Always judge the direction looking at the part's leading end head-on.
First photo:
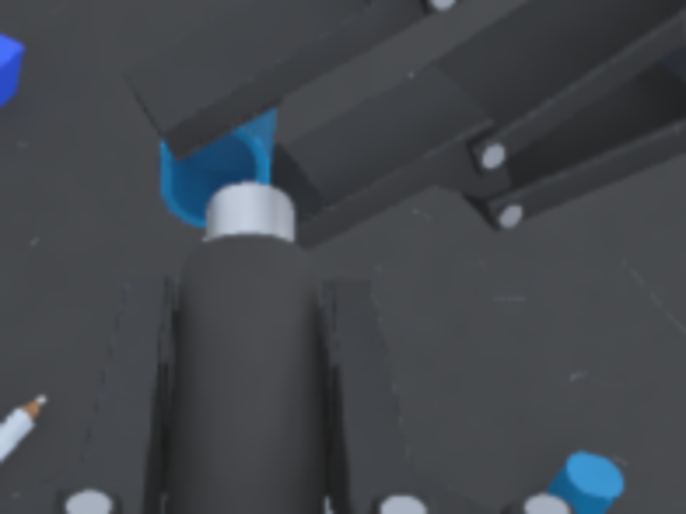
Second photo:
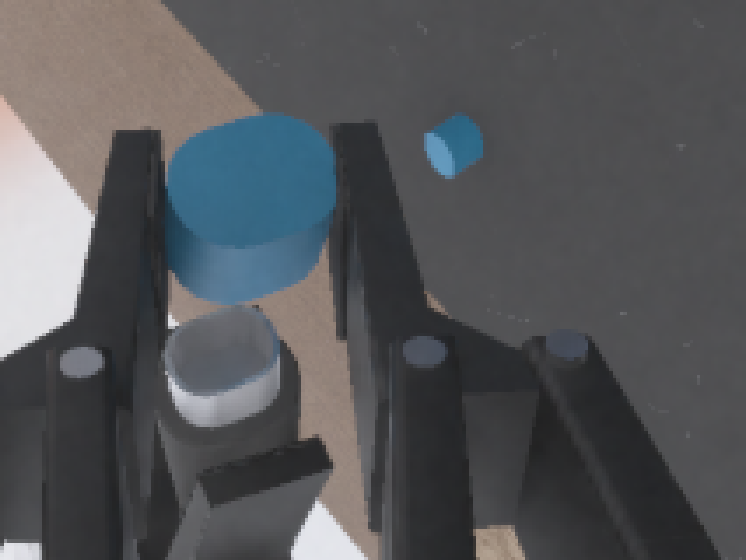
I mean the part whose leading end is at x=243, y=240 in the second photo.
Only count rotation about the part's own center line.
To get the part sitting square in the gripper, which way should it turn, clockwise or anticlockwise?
Anticlockwise
